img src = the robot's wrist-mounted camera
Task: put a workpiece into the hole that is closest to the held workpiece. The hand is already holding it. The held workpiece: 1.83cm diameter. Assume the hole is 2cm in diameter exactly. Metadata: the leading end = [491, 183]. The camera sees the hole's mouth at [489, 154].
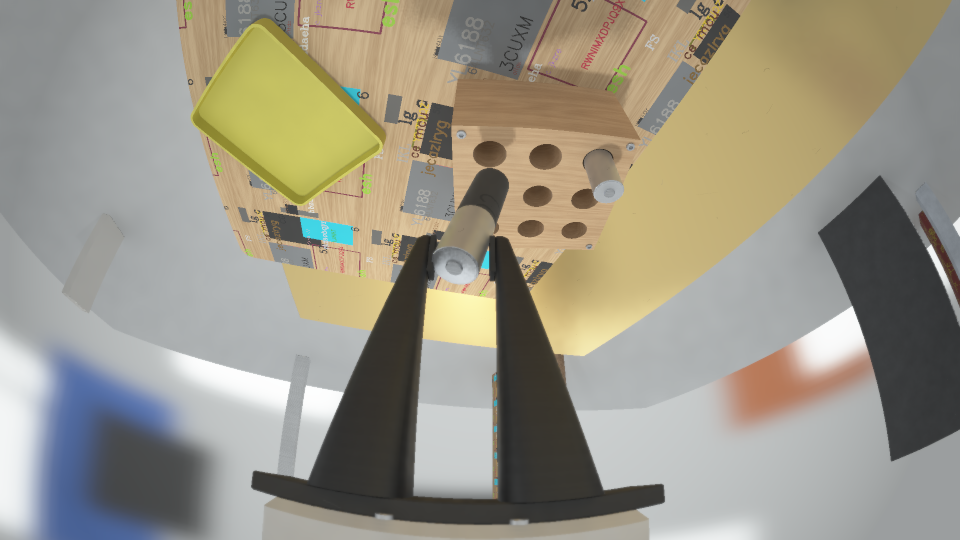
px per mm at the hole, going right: 1.7
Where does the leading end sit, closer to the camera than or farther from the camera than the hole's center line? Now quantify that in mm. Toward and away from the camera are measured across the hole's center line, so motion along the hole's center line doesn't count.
closer, 6.2 mm
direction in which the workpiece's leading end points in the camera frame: [0.23, -0.66, 0.72]
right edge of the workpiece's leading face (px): [509, 185]
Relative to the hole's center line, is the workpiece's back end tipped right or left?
left
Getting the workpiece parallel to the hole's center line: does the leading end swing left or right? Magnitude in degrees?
left, 13 degrees
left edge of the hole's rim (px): [472, 155]
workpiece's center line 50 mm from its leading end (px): [465, 242]
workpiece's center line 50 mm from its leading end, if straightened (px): [493, 264]
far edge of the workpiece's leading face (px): [491, 199]
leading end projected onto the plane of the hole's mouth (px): [490, 146]
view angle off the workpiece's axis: 30 degrees
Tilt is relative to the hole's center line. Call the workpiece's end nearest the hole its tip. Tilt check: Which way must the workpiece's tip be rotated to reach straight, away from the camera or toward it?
The tip must be rotated 14° toward the camera.
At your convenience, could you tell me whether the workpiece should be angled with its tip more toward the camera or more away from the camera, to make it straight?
Toward
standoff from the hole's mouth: 33.0 mm
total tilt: 19 degrees
